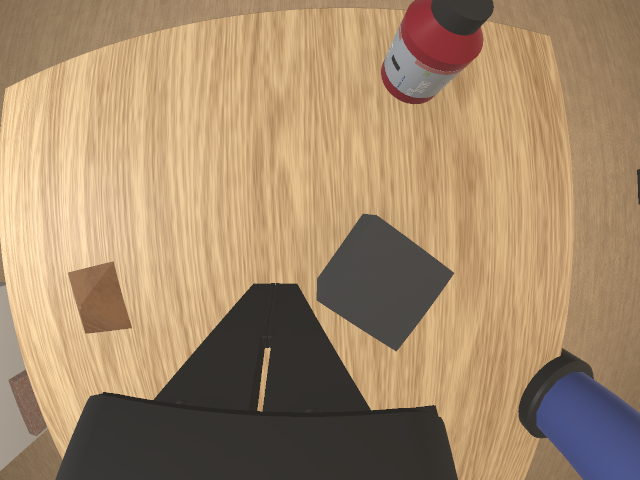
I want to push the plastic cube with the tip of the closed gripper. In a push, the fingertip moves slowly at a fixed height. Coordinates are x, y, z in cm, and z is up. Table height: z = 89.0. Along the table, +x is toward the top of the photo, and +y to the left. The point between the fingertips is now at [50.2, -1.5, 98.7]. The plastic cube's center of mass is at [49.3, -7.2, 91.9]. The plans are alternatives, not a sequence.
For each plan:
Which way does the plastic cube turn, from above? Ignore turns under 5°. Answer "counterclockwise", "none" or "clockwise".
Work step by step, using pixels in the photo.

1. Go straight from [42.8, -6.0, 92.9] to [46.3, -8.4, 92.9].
Center of mass: [378, 276]
Path: [358, 374] to [398, 324]
Looking along the push, its line passes 2.7 cm right of the center of mass.
Pushing on the right turns it counterclockwise.
Answer: counterclockwise

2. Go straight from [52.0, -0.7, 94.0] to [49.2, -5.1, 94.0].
Center of mass: [378, 276]
Path: [272, 238] to [348, 286]
Looking along the push, its line passes 1.3 cm right of the center of mass.
Pushing on the right turns it counterclockwise.
Answer: counterclockwise
